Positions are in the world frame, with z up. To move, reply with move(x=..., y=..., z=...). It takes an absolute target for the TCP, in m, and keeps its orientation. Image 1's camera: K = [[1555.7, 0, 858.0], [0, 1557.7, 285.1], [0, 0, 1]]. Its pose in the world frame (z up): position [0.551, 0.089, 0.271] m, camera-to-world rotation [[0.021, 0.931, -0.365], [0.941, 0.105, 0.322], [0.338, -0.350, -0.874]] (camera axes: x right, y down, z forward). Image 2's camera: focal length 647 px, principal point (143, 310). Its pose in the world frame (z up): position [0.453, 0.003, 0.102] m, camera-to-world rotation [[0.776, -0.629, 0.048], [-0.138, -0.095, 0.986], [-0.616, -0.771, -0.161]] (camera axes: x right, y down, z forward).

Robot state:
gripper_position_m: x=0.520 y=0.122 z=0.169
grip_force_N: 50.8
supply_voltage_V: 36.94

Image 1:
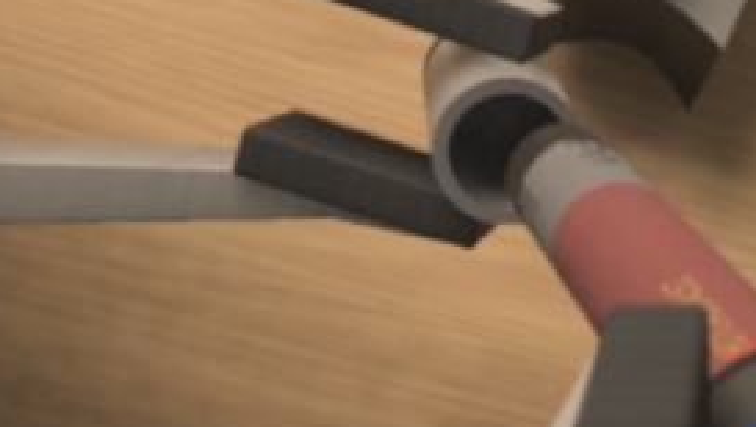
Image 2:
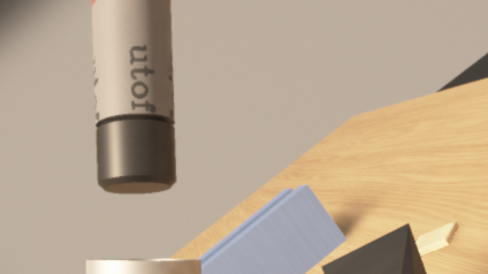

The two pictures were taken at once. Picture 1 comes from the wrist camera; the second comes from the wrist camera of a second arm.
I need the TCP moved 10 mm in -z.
move(x=0.520, y=0.122, z=0.159)
